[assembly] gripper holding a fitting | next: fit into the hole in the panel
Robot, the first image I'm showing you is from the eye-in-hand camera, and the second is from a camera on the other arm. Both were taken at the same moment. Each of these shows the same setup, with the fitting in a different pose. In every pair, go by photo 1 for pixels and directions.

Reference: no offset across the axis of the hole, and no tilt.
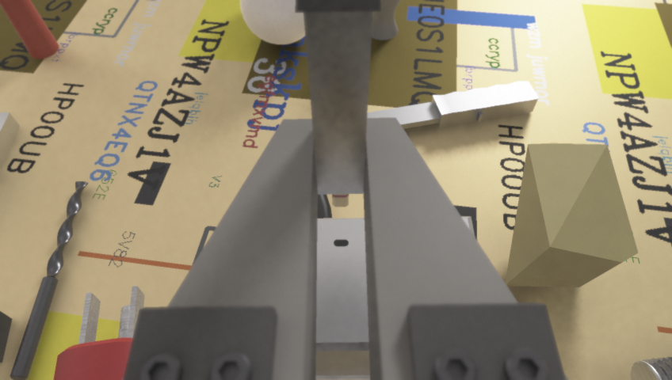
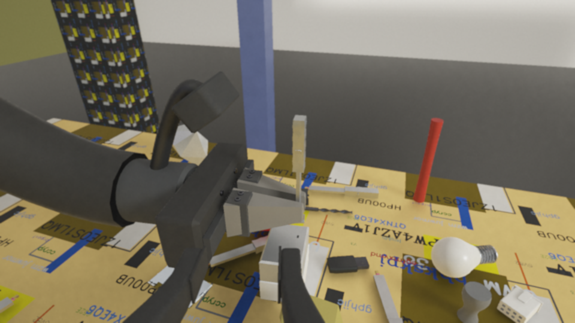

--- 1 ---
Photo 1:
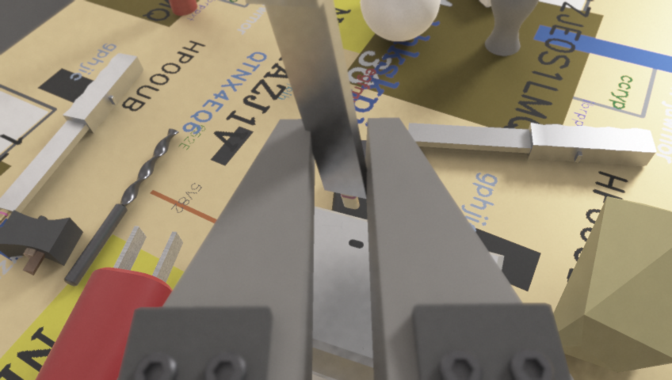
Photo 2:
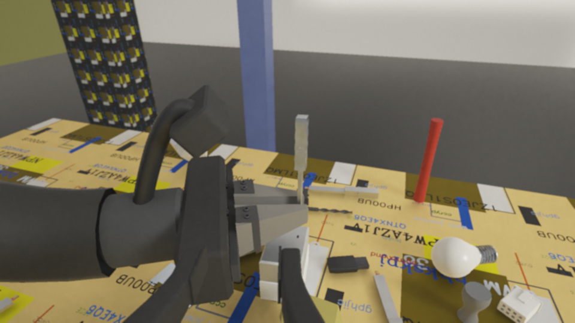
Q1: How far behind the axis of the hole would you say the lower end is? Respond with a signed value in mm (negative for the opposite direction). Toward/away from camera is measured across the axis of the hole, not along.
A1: 1.1
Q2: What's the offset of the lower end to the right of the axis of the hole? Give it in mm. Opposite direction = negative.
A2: -0.4
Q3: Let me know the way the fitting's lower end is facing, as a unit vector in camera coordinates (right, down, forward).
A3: [0.18, 0.61, 0.78]

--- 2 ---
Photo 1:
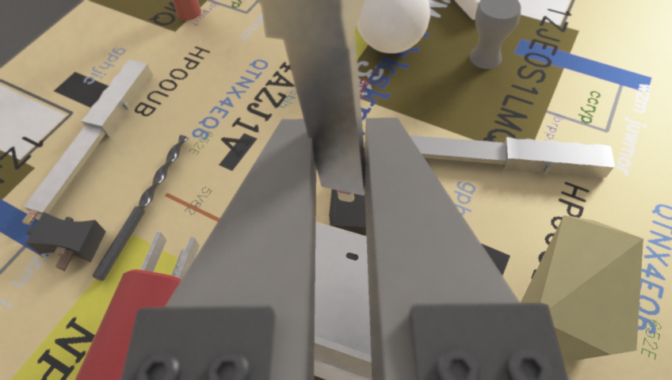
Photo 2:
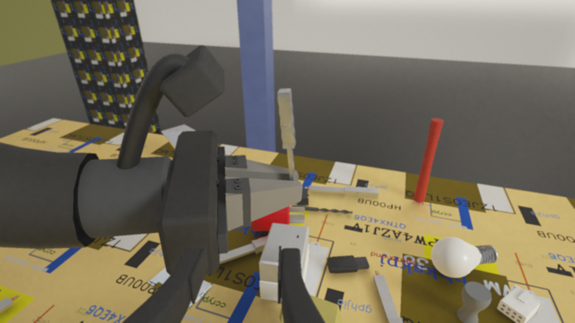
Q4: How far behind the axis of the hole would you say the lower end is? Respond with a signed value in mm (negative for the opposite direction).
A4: -2.8
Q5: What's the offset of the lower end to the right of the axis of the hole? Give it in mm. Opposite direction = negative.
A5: -0.8
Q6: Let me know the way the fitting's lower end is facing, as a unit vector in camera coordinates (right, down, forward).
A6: [0.10, 0.47, 0.88]

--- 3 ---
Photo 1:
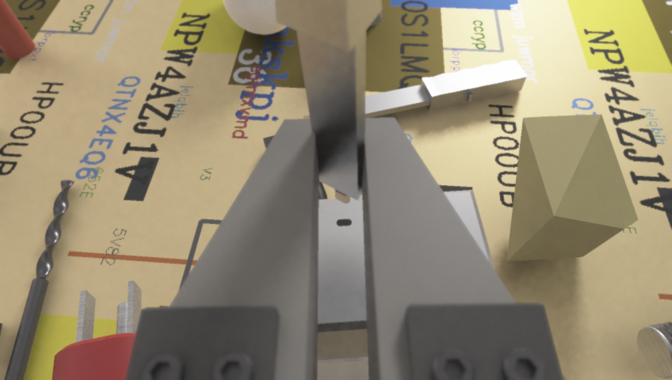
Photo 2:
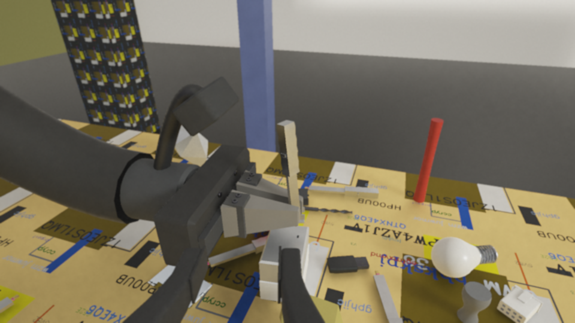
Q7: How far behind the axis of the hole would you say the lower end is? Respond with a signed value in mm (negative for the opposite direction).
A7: -1.1
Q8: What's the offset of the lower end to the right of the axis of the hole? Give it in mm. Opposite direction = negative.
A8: -0.3
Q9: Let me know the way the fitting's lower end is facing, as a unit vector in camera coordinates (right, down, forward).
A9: [0.05, 0.48, 0.87]
